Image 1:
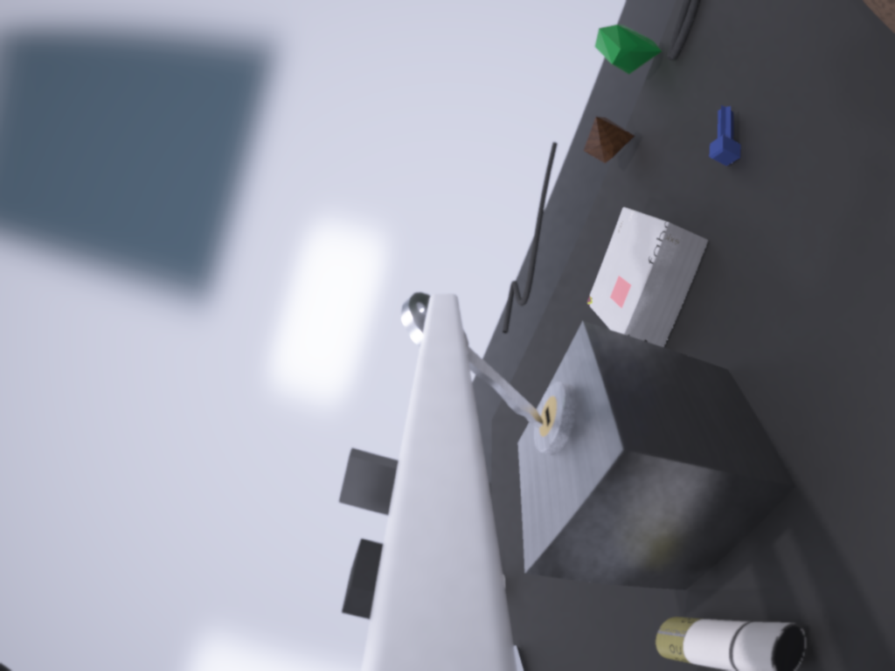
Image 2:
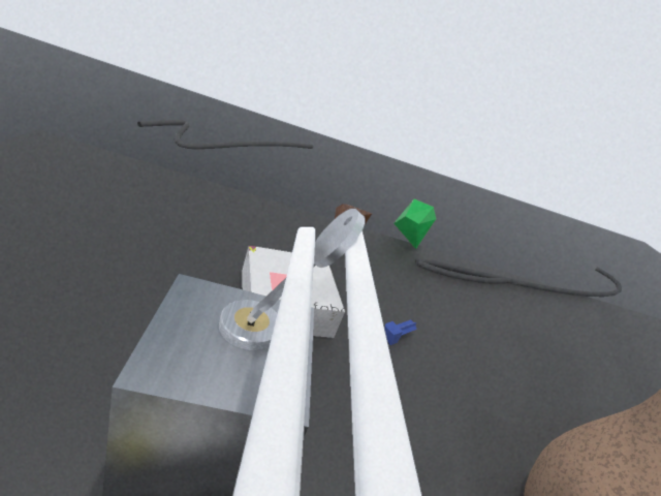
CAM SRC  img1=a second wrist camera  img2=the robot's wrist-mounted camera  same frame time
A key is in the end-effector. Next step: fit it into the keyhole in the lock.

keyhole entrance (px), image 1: (547, 416)
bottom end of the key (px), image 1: (540, 424)
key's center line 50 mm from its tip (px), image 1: (417, 310)
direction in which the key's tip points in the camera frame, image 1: [0.71, 0.66, 0.24]
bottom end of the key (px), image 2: (249, 319)
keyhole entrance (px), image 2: (252, 319)
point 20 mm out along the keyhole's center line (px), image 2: (265, 274)
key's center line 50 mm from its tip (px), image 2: (352, 222)
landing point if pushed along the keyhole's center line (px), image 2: (247, 324)
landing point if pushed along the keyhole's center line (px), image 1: (547, 426)
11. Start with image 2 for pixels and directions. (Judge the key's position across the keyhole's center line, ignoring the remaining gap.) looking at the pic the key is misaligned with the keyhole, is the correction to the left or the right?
to the right
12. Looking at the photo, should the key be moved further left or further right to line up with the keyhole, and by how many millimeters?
Further right, 0.8 mm
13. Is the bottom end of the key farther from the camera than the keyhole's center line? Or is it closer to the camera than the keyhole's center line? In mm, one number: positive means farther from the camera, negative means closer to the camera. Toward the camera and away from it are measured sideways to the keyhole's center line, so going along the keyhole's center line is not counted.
-3.5
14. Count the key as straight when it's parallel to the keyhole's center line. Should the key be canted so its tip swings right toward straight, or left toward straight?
Right
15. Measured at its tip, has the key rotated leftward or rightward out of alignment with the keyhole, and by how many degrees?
Leftward, 27°
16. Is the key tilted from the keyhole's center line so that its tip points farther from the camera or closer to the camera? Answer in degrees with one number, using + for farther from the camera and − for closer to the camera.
-7
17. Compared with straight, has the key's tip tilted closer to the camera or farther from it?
Closer to the camera.
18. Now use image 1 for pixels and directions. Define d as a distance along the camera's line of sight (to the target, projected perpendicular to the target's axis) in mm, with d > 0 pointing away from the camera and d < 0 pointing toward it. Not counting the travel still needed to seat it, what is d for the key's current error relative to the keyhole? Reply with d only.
-2.1
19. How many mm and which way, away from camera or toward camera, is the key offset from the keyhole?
2.1 mm toward the camera.
